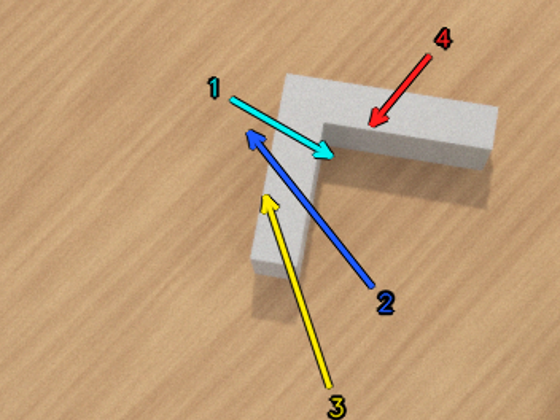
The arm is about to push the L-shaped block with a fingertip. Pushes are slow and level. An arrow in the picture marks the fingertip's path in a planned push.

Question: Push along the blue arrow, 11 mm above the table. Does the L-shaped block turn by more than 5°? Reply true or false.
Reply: true
